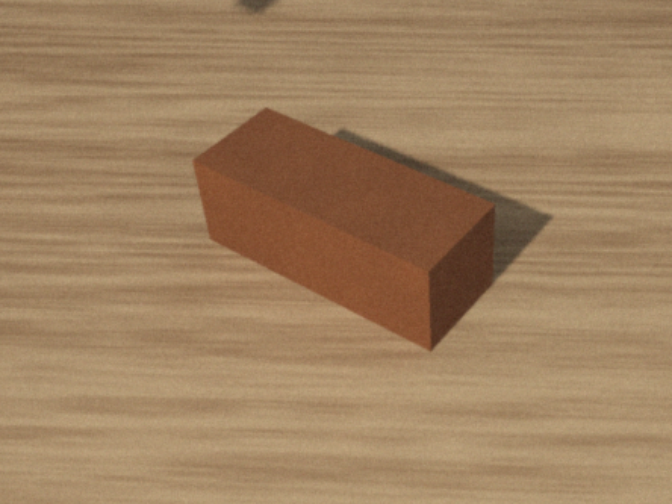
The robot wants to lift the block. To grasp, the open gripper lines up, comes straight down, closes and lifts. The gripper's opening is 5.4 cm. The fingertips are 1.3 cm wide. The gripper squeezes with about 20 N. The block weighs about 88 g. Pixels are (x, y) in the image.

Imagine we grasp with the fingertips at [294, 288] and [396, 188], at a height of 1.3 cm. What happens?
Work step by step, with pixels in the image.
Way in: clear.
The fingers overlap it by 2.0 cm from their tips.
Width at the pads: 3.3 cm
Once gripped, the pads press on it head-on.
Weight: about 88 g
Center of mass: [344, 222], 0.3 cm horizontally from the middle of where it's gripped
The pads can hold that.
Answer: It's held firmly, and lifts cleanly.
